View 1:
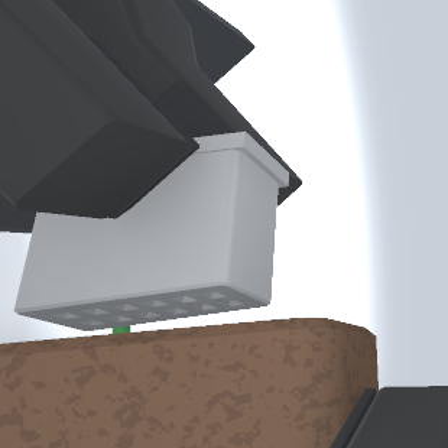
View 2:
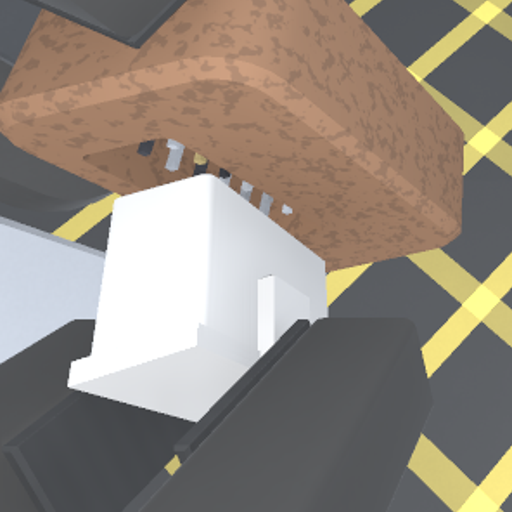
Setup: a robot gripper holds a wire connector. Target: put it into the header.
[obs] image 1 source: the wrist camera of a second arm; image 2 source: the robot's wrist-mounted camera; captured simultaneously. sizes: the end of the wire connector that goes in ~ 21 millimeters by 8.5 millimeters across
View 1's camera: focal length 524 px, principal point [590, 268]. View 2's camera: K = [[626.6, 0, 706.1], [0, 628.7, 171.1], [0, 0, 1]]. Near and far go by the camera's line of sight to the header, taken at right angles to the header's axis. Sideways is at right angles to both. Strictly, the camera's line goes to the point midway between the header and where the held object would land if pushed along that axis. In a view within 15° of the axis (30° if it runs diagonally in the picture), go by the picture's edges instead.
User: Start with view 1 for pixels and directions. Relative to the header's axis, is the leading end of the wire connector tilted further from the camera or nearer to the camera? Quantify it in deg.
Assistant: 9.8 degrees nearer
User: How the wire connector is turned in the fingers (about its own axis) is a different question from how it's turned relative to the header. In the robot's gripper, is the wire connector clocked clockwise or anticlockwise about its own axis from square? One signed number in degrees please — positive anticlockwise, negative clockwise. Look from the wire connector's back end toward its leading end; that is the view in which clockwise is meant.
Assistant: 0.0
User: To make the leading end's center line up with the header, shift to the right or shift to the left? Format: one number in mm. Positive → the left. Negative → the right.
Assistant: 2.3
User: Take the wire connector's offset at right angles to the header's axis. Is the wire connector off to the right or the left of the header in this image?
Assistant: The right
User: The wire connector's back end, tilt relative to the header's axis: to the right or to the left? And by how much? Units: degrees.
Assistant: 5.2 degrees right
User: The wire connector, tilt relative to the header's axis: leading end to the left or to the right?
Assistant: Left
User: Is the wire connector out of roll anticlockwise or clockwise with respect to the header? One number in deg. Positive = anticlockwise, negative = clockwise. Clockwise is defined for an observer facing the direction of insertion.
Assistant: -8.5
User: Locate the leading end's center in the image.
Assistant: [151, 309]
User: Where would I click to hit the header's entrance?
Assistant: [121, 340]
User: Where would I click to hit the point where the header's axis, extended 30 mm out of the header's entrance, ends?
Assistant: [129, 76]
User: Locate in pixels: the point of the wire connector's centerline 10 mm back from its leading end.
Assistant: [163, 225]
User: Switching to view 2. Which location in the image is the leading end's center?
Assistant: [234, 234]
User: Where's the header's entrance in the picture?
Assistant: [219, 198]
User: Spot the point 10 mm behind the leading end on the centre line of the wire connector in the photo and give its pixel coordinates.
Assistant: [231, 320]
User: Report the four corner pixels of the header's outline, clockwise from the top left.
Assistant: [76, 157], [168, 136], [327, 229], [257, 245]
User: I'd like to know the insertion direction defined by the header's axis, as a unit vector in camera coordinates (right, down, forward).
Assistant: [-0.16, -0.86, 0.49]
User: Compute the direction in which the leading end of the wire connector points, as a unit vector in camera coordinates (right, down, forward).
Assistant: [-0.35, -0.79, 0.50]
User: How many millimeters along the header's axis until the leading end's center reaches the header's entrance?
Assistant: 3.0 mm
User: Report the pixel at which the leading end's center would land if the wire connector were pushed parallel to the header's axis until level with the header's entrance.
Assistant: [240, 208]
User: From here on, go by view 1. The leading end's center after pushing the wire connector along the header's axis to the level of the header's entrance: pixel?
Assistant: [151, 337]
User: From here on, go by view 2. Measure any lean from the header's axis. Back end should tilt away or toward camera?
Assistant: away
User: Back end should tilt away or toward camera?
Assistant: away
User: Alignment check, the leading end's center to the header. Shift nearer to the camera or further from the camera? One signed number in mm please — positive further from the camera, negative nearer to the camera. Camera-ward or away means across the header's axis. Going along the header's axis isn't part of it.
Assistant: -1.8
